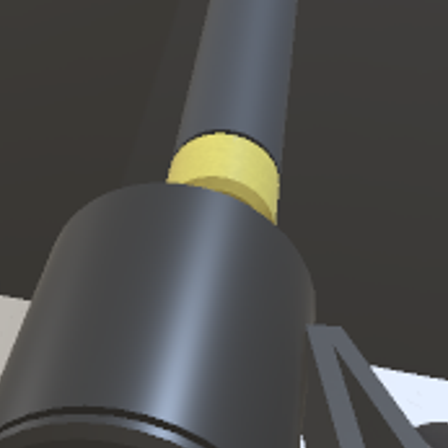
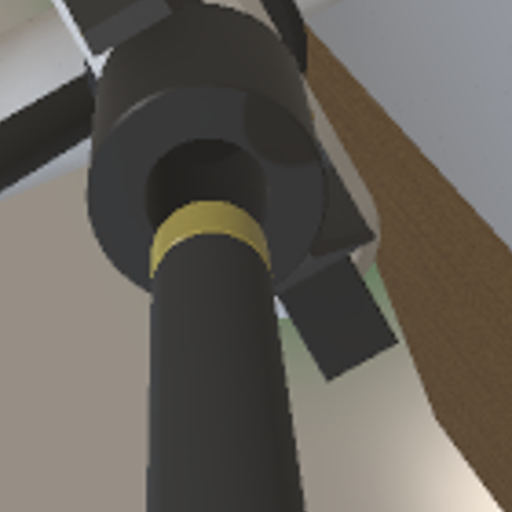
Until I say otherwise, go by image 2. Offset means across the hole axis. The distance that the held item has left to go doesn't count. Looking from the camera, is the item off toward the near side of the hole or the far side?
Far side
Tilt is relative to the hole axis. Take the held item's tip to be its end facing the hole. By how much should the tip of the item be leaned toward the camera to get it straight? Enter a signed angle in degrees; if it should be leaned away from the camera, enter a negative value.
3°
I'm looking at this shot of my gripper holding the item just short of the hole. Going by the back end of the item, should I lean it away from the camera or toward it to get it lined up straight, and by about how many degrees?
Away from the camera, 3°
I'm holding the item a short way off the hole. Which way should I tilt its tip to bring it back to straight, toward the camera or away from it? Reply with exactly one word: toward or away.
toward
